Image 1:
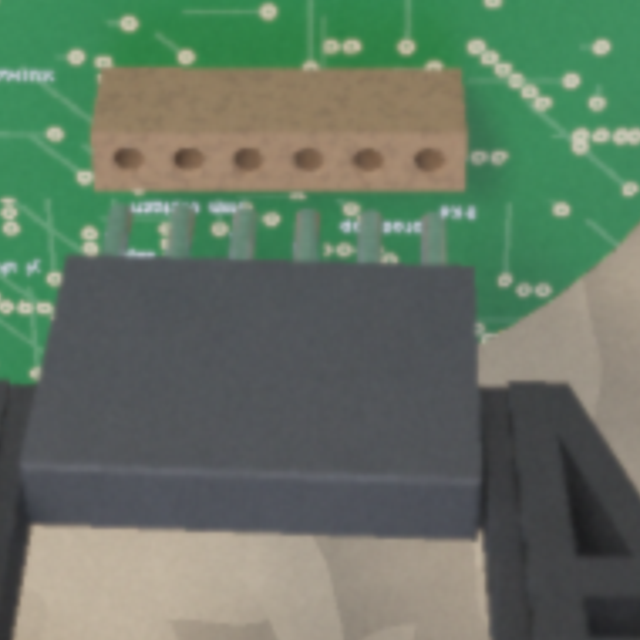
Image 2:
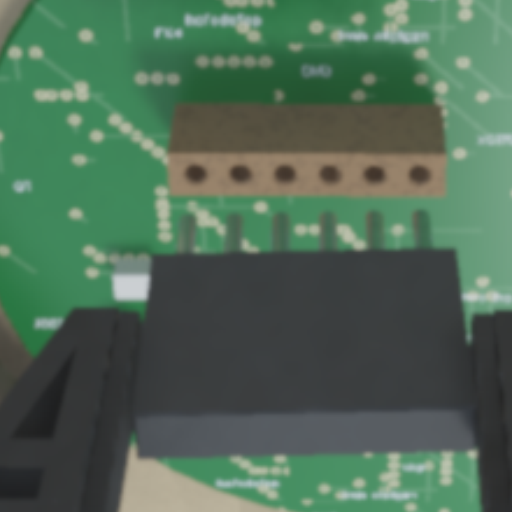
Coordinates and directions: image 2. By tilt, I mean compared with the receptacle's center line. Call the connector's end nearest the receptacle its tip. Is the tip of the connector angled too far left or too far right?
Too far left
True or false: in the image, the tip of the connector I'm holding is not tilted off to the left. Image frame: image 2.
False
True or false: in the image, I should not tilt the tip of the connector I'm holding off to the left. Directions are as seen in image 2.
True
